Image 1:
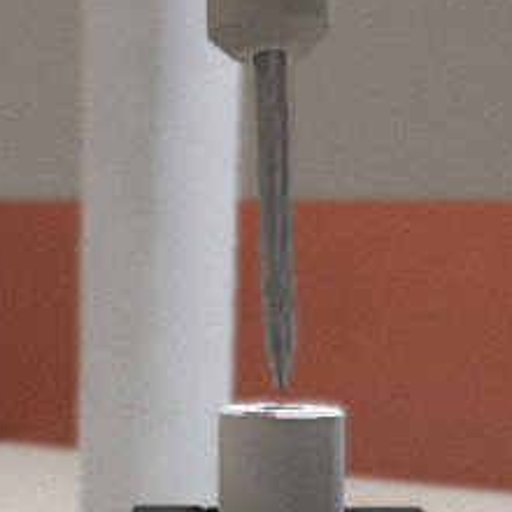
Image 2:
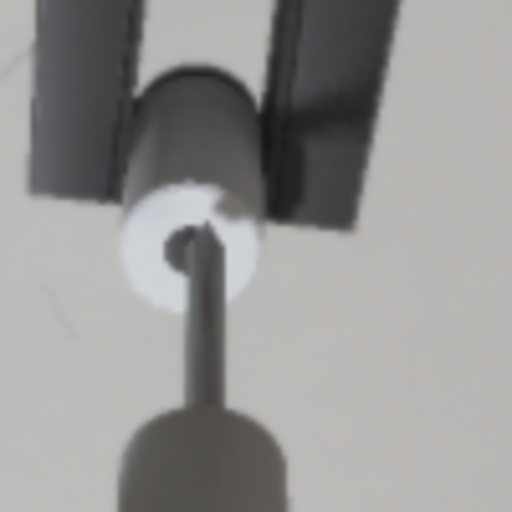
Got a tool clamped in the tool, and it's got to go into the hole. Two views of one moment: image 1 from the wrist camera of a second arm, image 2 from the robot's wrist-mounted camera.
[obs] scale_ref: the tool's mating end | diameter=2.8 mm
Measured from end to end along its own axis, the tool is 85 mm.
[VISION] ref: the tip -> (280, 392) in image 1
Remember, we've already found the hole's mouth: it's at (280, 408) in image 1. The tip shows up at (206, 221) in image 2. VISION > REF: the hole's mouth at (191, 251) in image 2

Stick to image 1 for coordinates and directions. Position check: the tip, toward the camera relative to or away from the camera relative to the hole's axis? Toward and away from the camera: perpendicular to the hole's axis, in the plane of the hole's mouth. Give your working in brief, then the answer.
Image 1: tip at (280, 392), hole at (280, 408)
Image 2: tip at (206, 221), hole at (191, 251)
Let g be the gap along the axis, d the offset away from image 1's camera, and s the offset to the right in image 1
s ≈ 0.0 mm
In image 1 it looks 1.4 mm out along the axis: 1.0 g + 0.07 d = 1.4
In image 2 it looks -2.2 mm out along the axis: 0.43 g + 0.86 d - 0.28 s = -2.2
Solving: g = 1.6 mm, d = -3.4 mm
So: toward

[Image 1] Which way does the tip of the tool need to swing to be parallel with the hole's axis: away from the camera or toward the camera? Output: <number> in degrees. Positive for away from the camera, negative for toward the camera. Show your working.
If it were straight, the tool would be seen about 87° from end-on
It's seen about 92° from end-on
Its rear end leans 92 - 87 = 5° away from the camera, so its tip points toward the camera
So: 5

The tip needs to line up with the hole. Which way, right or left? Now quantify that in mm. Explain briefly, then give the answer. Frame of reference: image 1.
Tip at (280, 392), hole at (280, 408)
Gap along the axis ≈ 1.6 mm
Pushed straight in, it lands at (280, 410)
Its miss has a component of 0.1 px left
Scale that way ≈ 11.57 px/mm
Offset = 0.1 / 11.57 = 0.0 mm
So: 0.0 mm

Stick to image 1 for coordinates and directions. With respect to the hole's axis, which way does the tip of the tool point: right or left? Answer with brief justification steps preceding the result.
Tip at (280, 392)
30 mm back along its center line: (270, 56)
If it were straight, that would be at (284, 48)
The difference has a component of 14.3 px left
At about 11.68 px/mm, that's 14.3 / 11.68 = 1.2 mm
Its rear end leans asin(1.2 / 30) = 2° that way, so its tip points right
So: right
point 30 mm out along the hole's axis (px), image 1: (284, 73)
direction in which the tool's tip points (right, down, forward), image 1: [0.02, 1.00, -0.07]
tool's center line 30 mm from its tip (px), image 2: (203, 454)
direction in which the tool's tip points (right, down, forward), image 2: [0.03, -0.54, 0.84]
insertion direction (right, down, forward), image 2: [0.03, -0.45, 0.89]
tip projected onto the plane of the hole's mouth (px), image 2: (206, 213)

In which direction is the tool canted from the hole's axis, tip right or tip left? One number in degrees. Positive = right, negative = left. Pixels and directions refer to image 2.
-1

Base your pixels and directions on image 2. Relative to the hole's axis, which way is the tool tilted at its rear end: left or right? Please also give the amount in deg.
right, 1°
